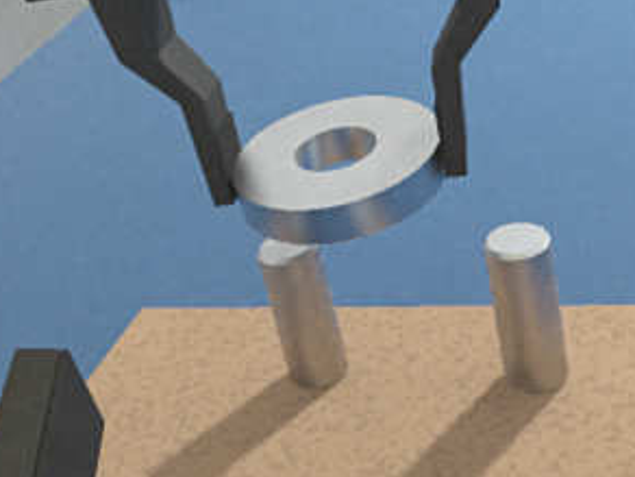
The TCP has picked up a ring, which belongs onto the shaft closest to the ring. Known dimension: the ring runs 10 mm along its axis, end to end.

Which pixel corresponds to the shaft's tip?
(287,244)
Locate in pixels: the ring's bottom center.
(344,182)
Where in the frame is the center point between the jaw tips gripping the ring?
(342,176)
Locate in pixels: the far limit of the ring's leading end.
(330,135)
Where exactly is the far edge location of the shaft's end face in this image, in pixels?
(284,231)
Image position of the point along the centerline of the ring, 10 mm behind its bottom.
(335,150)
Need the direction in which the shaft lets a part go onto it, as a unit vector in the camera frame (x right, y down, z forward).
[0.18, 0.90, 0.39]
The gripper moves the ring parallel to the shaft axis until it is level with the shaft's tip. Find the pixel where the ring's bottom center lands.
(358,245)
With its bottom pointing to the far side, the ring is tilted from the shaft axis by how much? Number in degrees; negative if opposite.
4
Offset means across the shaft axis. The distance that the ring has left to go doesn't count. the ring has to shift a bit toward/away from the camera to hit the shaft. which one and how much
away, 10.4 mm
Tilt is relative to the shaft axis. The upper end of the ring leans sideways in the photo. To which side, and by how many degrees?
Left, 2°
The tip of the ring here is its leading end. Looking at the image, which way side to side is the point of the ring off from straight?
Right
